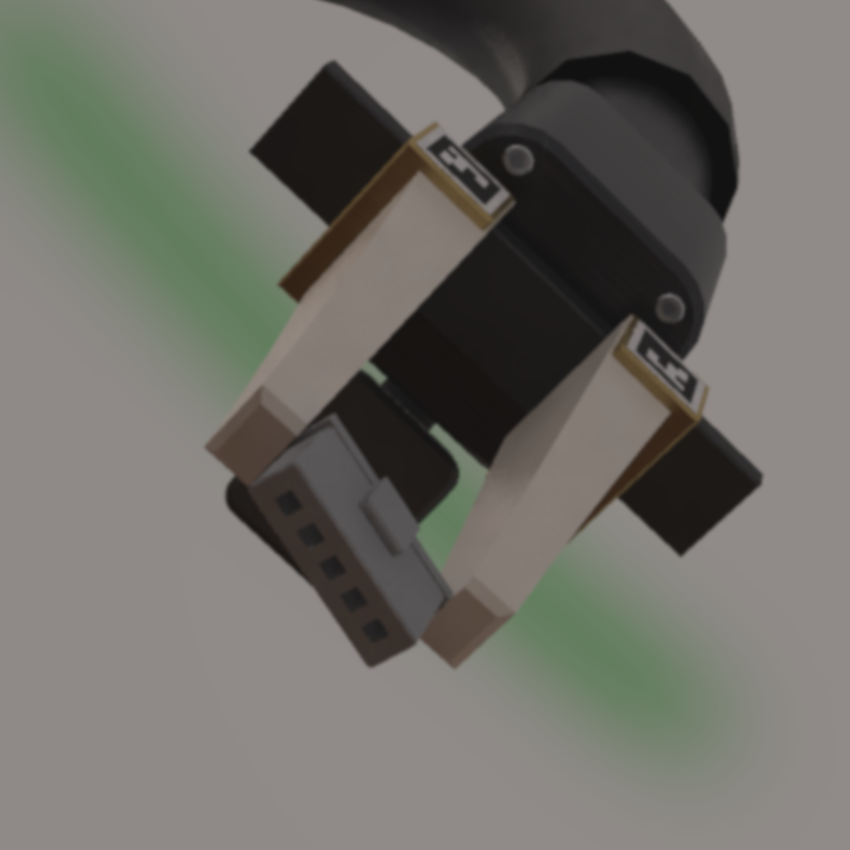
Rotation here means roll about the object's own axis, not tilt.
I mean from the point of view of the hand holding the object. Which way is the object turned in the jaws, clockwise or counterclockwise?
counterclockwise
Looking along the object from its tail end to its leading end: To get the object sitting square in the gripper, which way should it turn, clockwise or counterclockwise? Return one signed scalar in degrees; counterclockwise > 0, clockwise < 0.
-15
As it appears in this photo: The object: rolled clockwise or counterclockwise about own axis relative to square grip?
clockwise
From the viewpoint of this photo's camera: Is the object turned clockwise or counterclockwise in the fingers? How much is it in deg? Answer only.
15 deg clockwise
